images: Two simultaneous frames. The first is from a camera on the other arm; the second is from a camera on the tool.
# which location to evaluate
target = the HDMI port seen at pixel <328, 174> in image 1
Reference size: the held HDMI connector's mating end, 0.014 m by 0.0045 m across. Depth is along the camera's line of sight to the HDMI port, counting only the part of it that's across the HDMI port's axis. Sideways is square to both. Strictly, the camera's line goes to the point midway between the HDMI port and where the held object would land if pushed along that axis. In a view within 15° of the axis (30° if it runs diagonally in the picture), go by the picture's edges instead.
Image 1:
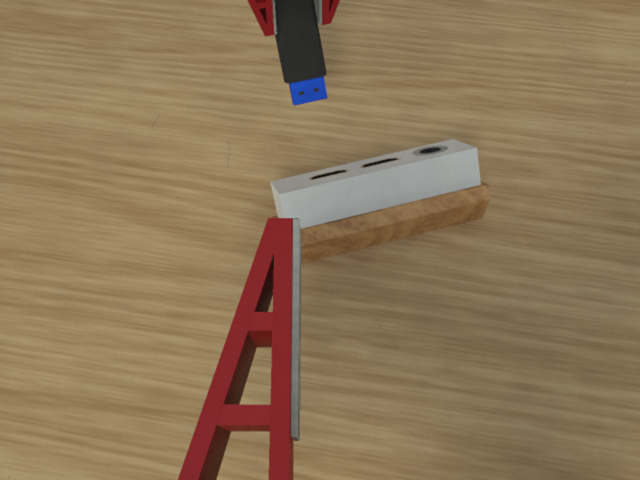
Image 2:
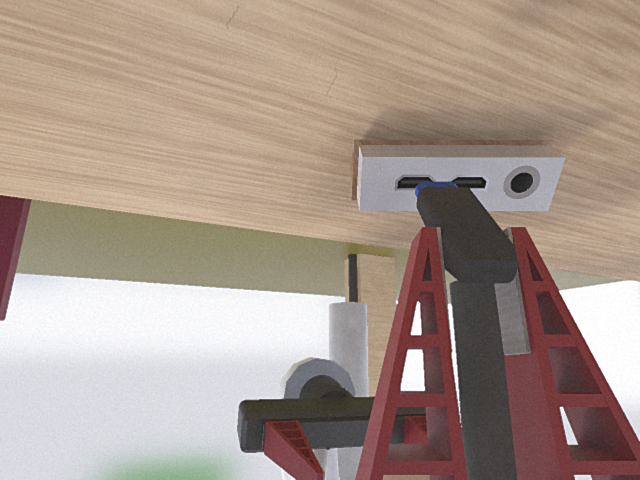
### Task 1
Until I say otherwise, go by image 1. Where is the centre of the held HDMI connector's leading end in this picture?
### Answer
x=309, y=101
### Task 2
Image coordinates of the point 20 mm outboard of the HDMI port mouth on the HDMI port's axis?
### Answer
x=319, y=125
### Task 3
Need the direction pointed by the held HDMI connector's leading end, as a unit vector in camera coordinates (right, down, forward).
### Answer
[0.18, 0.93, 0.32]
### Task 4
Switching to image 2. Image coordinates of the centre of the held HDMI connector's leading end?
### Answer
x=436, y=187
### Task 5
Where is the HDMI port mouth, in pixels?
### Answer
x=415, y=182
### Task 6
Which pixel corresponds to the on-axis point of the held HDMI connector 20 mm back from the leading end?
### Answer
x=452, y=214
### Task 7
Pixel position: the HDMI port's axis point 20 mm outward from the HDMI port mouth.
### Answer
x=426, y=204
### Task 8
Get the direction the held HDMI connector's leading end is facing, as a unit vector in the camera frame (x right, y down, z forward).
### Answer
[0.00, -0.52, 0.86]
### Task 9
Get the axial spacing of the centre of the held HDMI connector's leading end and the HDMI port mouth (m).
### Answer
0.0285
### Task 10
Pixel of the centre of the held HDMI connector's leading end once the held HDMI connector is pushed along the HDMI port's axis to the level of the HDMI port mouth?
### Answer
x=418, y=158
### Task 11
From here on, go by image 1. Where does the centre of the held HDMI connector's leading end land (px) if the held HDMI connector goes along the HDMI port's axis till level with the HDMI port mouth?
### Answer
x=322, y=169
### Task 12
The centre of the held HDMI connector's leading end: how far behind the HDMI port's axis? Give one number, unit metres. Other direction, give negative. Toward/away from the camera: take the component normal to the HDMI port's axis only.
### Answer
0.0103
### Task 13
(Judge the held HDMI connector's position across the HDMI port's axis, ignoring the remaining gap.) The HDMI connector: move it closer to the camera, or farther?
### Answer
Closer
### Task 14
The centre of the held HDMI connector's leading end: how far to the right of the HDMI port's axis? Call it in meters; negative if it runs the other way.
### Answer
-0.0018
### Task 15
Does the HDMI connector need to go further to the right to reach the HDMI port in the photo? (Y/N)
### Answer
Y
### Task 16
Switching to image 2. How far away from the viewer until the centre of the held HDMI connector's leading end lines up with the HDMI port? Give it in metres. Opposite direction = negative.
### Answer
0.0087
